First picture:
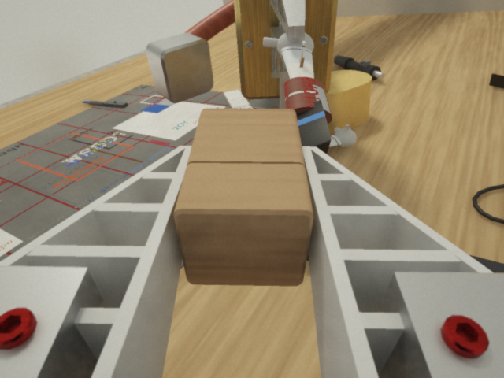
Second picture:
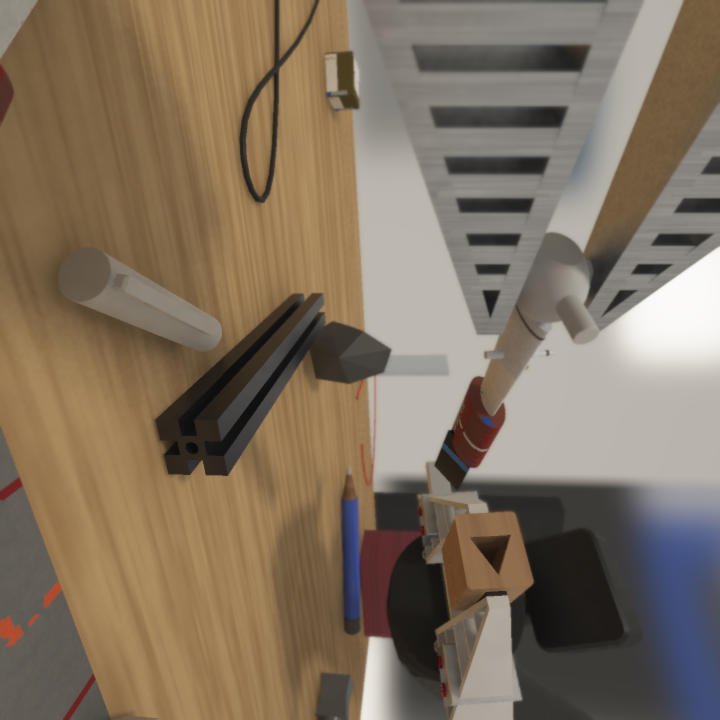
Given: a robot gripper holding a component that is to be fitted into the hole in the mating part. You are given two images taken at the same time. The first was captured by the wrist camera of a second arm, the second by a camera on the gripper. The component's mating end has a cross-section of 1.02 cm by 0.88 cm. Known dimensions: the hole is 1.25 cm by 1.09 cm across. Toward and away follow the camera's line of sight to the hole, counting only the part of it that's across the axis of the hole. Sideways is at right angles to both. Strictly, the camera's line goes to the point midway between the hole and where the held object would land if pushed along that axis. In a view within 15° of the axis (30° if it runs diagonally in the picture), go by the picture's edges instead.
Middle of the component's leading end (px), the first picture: [317, 153]
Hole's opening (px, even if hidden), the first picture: [248, 145]
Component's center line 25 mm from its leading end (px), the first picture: [307, 107]
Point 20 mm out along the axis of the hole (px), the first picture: [250, 106]
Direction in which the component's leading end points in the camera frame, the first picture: [-0.02, 0.68, -0.73]
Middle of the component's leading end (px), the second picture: [452, 473]
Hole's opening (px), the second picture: [492, 548]
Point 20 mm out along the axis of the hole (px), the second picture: [508, 525]
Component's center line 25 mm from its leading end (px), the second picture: [471, 432]
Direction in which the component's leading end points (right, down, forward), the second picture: [-0.06, 0.63, 0.77]
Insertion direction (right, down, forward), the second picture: [0.00, 0.63, 0.78]
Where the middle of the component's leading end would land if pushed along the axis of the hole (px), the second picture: [446, 488]
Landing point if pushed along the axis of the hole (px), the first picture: [323, 180]
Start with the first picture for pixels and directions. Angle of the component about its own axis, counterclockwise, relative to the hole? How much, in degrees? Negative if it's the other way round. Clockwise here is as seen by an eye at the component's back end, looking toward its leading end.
4.8
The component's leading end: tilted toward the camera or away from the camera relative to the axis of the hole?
Away
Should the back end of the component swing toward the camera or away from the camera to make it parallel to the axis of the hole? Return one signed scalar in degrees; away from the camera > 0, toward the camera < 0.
3.4
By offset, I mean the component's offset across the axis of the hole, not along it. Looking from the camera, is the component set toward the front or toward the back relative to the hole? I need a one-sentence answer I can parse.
It is set toward the back.
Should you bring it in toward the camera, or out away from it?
In toward the camera
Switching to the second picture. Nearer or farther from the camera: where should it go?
nearer
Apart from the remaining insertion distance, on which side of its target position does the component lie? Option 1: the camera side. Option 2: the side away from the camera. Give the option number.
2
